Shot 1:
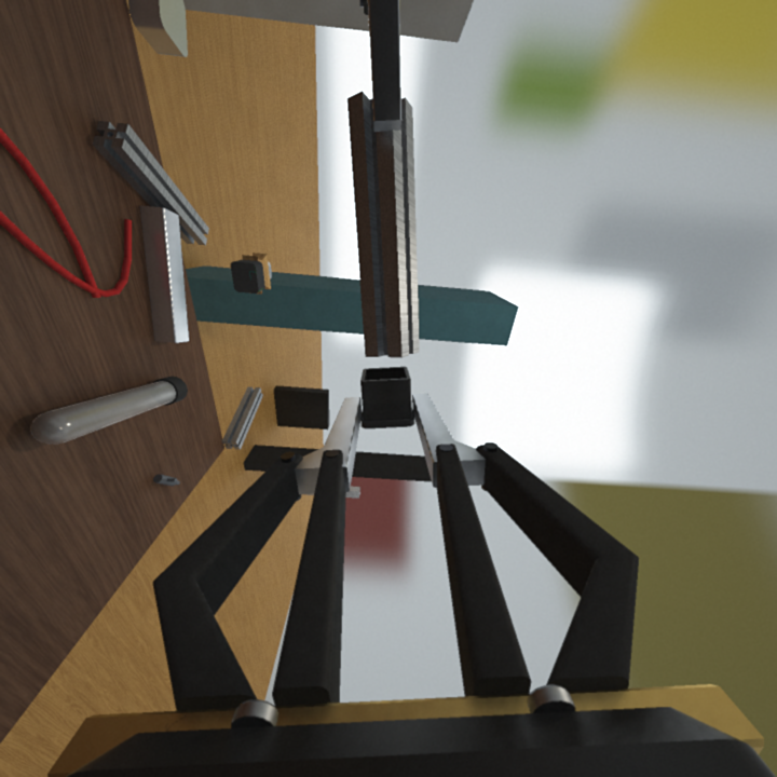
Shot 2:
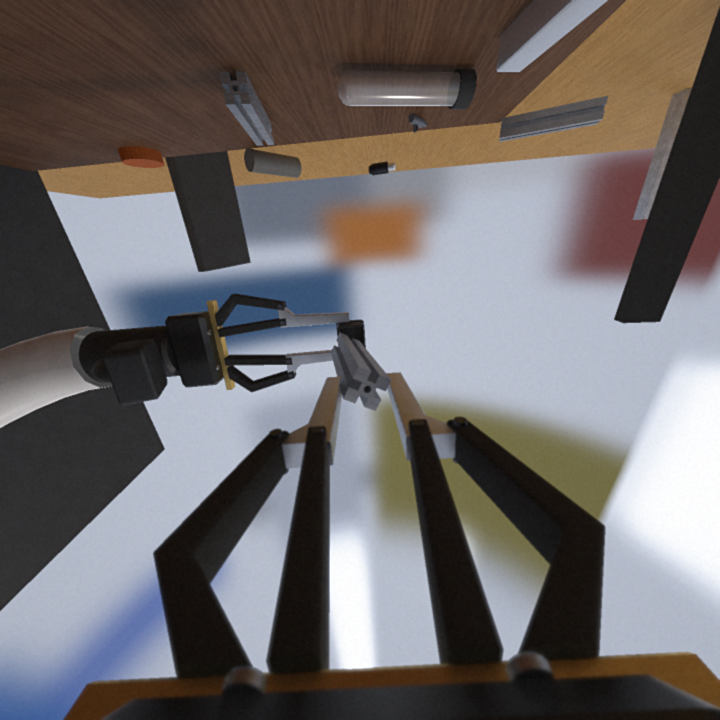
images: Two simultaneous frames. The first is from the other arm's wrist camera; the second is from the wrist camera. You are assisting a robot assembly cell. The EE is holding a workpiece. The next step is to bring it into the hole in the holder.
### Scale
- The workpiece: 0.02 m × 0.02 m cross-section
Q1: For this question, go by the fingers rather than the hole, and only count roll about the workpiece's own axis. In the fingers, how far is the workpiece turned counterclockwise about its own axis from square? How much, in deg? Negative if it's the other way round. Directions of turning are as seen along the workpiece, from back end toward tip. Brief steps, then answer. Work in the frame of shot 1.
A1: Across its tip, its midline runs from (375, 354) to (411, 354)
Square in the fingers, that would run from (372, 355) to (412, 353)
So it's rolled about 30° clockwise
=> -30

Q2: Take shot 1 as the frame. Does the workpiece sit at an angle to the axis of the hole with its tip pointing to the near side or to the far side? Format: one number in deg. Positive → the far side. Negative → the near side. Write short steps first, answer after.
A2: If it were straight, the workpiece would be seen about 78° from end-on
It's seen about 83° from end-on
Its back end leans 83 - 78 = 5° to the far side, so its tip points to the near side
=> -5

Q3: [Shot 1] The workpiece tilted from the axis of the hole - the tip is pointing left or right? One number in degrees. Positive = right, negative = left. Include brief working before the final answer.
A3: Tip at (392, 354)
50 mm back along its center line: (387, 245)
If it were straight, that would be at (388, 243)
The difference has a component of 0.6 px left
At about 2.22 px/mm, that's 0.6 / 2.22 = 0.3 mm
Its back end leans asin(0.3 / 50) = 0° that way
=> 0

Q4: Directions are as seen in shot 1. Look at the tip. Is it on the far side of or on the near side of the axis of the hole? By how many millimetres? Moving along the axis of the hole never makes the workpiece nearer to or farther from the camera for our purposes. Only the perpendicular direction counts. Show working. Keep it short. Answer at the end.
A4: Shot 1: tip at (392, 354), hole at (385, 373)
Shot 2: tip at (345, 346), hole at (351, 338)
Let g be the gap along the axis, d the offset away from shot 1's camera, and s the offset to the right in shot 1
s ≈ 4.4 mm
In shot 1 it looks 9.2 mm out along the axis: 0.96 g + 0.28 d = 9.2
In shot 2 it looks -7.5 mm across the axis (right is positive): 0.99 d - 0.14 s = -7.5
Solving: g = 11.6 mm, d = -7.0 mm
=> Near side, 7.0 mm

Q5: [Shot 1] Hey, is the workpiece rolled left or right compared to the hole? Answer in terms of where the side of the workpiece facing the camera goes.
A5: Left

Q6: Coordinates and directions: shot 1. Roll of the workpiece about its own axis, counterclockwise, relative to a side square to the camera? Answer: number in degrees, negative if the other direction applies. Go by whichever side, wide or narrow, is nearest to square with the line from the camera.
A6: -28
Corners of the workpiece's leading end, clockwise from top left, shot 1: (365, 357), (385, 351), (419, 352), (402, 357)
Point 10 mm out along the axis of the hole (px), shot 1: (384, 354)
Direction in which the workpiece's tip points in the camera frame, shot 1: [0.05, 0.97, 0.24]
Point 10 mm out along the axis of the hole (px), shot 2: (352, 341)
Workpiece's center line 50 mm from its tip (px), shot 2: (353, 361)
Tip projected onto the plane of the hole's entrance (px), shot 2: (345, 343)
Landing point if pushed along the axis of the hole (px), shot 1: (393, 376)

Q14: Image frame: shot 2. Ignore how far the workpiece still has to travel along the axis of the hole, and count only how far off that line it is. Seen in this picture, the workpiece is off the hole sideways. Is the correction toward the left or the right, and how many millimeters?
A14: Toward the right, 6.7 mm

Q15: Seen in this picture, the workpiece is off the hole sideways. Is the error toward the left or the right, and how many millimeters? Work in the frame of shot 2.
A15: Toward the left, 6.7 mm
